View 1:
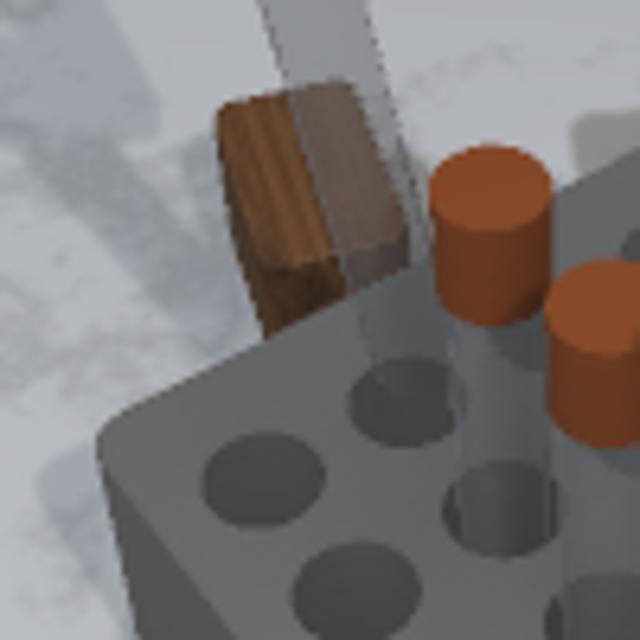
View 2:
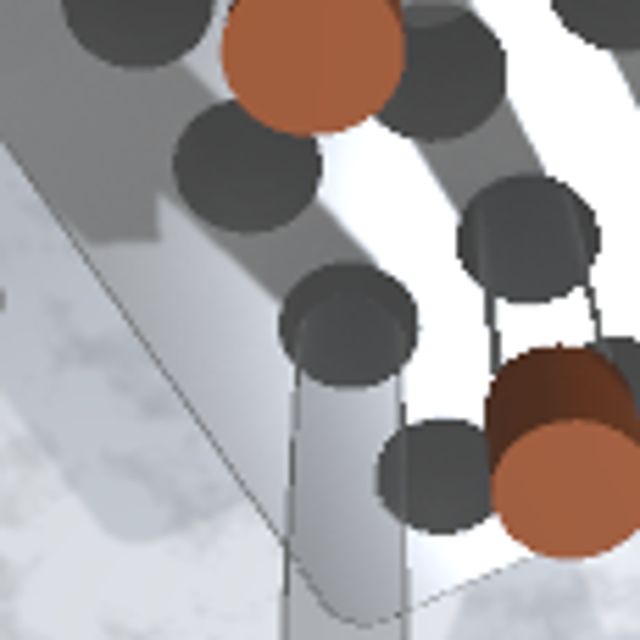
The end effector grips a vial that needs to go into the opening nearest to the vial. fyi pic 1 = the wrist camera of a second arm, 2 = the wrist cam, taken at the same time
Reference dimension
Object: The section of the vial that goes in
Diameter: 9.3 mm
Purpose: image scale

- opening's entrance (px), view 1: x=408, y=401
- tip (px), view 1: x=420, y=370
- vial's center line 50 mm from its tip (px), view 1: x=315, y=11
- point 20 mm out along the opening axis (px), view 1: x=397, y=270
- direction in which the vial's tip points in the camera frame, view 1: [0.13, 0.68, 0.72]
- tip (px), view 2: x=350, y=334
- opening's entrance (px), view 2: x=349, y=326
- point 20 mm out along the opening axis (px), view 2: x=347, y=428
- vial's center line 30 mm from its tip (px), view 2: x=345, y=547
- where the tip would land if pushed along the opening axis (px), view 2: x=350, y=311
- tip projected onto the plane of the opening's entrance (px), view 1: x=422, y=400
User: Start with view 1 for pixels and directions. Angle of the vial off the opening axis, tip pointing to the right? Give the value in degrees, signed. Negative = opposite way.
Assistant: 8
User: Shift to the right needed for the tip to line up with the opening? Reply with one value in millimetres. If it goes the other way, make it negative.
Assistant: -1.5
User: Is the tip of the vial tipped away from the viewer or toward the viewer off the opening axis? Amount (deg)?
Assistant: 0 degrees
